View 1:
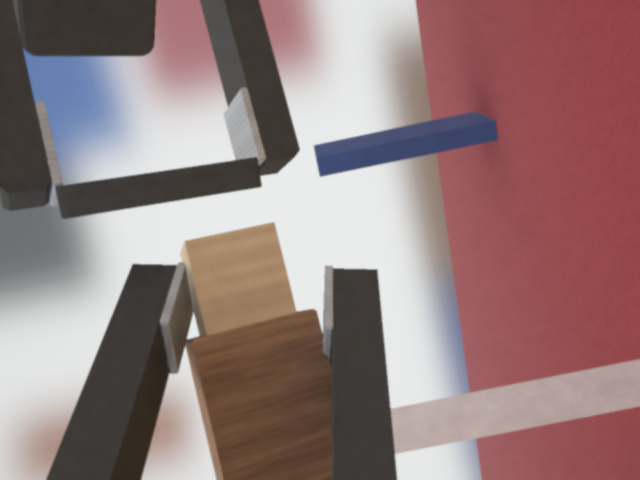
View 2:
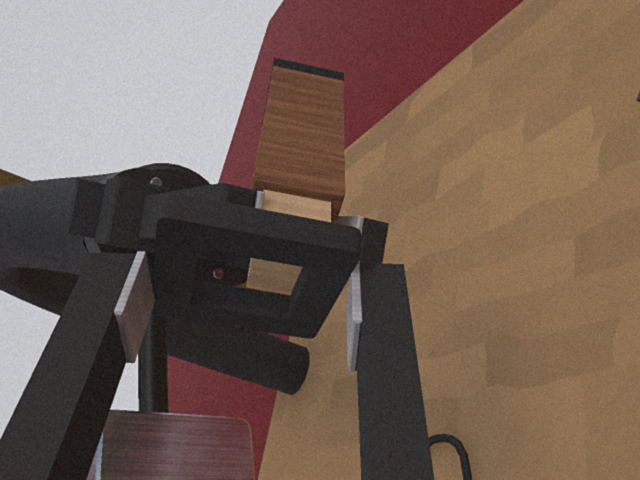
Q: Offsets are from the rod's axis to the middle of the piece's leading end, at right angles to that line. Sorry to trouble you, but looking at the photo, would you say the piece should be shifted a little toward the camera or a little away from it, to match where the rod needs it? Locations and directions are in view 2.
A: away
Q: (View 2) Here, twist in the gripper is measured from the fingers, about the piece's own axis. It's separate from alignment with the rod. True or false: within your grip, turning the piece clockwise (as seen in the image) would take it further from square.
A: True
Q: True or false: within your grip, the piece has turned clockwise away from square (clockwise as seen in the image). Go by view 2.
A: True
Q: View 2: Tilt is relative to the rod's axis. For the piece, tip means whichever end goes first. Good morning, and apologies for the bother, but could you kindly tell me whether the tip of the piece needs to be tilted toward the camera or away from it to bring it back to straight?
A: Away
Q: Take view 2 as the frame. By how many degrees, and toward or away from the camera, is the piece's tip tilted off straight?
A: 13.4 degrees, toward the camera.
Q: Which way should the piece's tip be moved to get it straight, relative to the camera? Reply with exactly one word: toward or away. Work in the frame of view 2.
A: away
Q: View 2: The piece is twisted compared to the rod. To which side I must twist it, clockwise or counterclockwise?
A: Counterclockwise
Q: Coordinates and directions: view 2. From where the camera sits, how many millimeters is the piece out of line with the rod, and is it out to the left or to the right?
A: 9.1 mm, to the left
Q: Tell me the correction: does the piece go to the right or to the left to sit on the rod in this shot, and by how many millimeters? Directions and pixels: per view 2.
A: To the right, 9.1 millimeters
